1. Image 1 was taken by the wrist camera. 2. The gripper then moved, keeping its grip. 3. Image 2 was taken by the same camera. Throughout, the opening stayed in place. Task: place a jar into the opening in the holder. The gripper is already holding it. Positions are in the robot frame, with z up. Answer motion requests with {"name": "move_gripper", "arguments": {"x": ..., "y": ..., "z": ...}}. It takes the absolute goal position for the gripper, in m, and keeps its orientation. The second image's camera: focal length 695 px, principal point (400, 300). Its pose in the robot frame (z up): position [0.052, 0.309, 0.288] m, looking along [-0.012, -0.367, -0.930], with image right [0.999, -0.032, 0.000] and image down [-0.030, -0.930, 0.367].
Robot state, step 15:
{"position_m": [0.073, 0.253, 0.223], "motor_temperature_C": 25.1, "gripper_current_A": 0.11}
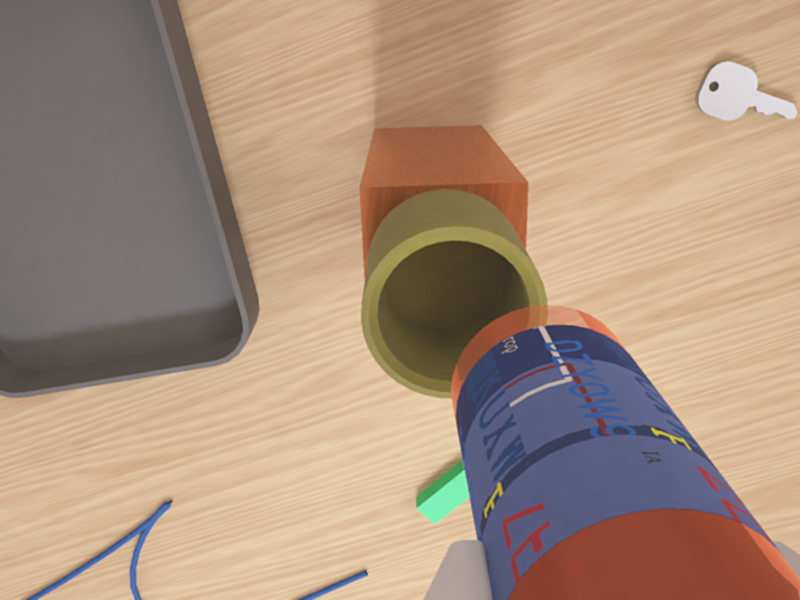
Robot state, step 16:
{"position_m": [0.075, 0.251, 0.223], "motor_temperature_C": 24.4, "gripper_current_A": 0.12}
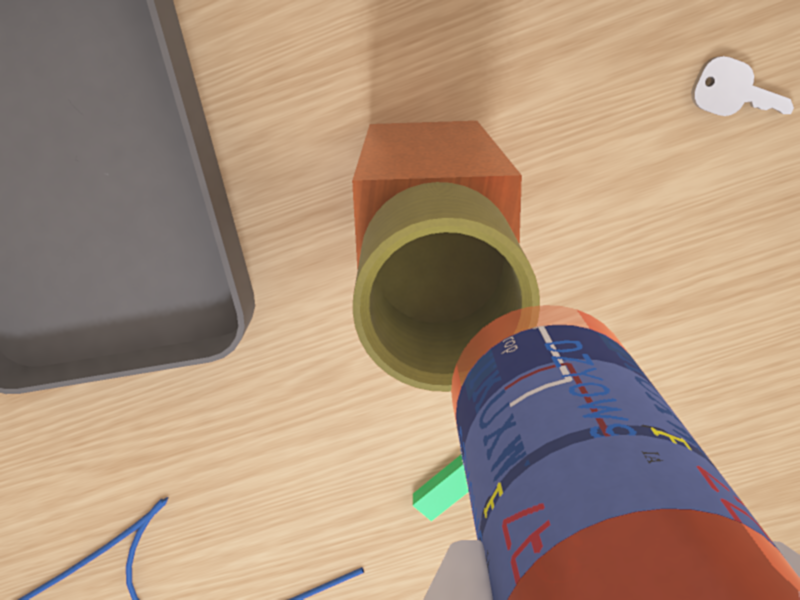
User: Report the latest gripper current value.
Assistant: 0.12 A
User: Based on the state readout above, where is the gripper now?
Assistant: [0.075, 0.251, 0.223]
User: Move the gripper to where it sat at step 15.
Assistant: {"name": "move_gripper", "arguments": {"x": 0.073, "y": 0.253, "z": 0.223}}
